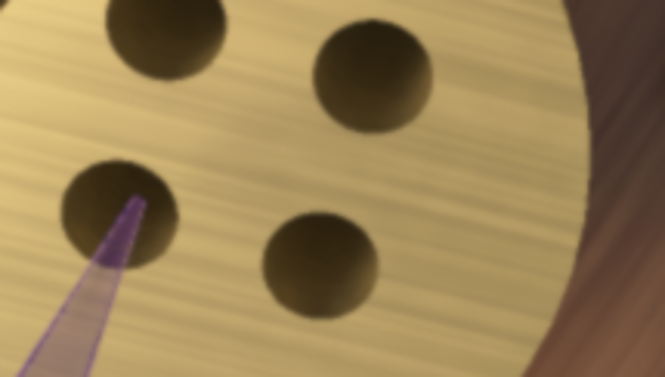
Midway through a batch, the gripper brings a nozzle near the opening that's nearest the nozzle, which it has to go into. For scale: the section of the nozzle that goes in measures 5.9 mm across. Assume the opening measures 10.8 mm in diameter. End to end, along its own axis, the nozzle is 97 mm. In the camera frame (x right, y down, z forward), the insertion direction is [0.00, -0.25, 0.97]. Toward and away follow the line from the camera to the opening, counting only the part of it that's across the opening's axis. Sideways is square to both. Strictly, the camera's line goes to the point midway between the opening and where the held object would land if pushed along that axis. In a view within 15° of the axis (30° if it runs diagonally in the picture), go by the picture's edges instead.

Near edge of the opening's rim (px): [144, 165]
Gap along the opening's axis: 8.7 mm
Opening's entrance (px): [119, 215]
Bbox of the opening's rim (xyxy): [60, 160, 178, 269]
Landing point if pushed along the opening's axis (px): [155, 166]
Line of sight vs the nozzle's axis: 25°
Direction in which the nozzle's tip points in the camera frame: [0.00, -0.26, 0.96]
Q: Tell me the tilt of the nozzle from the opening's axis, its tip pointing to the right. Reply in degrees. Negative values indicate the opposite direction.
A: 0
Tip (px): [138, 202]
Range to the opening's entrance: 15.3 cm
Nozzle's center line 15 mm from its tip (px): [101, 279]
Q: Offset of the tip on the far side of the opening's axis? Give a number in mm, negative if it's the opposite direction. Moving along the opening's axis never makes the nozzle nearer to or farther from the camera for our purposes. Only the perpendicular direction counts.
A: -5.8
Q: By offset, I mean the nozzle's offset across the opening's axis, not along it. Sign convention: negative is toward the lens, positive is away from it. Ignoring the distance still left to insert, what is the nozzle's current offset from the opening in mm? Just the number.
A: -5.8
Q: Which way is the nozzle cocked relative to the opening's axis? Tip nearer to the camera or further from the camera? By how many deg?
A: Nearer, 1°
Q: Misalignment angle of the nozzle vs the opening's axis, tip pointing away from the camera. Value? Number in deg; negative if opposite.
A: -1
